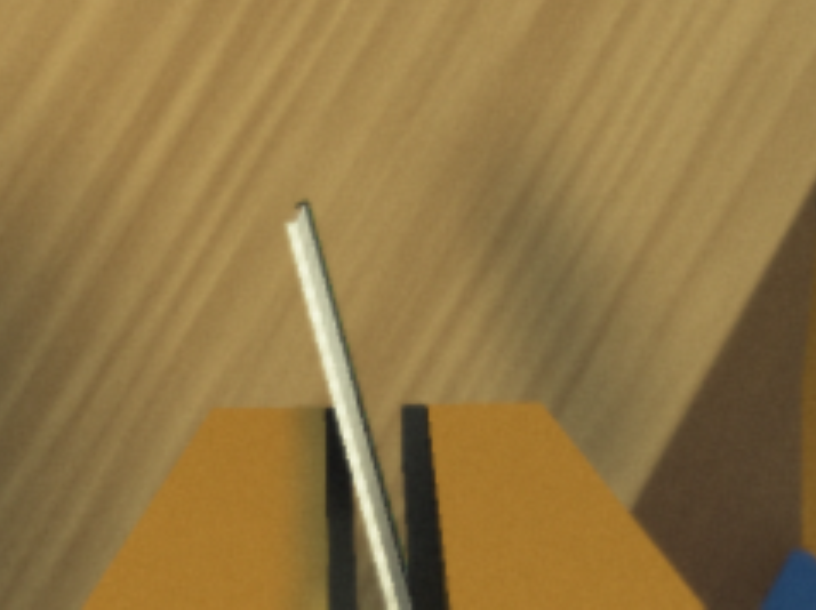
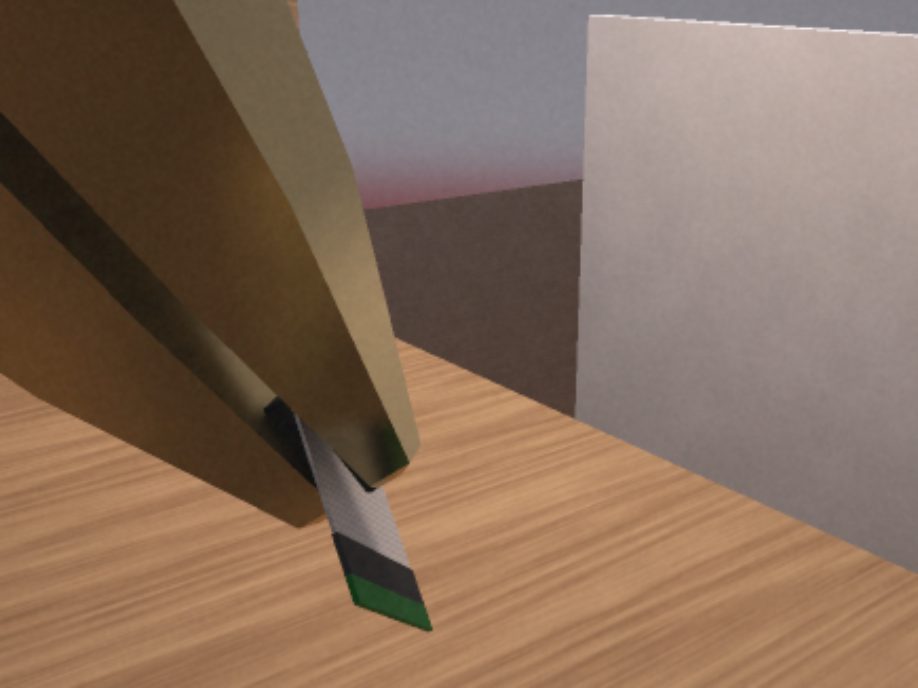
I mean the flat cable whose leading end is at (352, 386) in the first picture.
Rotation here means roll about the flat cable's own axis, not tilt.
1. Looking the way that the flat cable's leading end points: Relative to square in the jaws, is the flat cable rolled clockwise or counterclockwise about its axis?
counterclockwise
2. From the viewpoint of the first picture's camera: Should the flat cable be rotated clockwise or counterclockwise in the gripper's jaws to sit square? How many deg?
15 deg clockwise
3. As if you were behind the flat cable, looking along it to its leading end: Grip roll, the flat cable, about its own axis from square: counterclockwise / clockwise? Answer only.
counterclockwise
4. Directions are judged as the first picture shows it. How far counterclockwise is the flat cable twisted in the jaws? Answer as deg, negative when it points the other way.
15
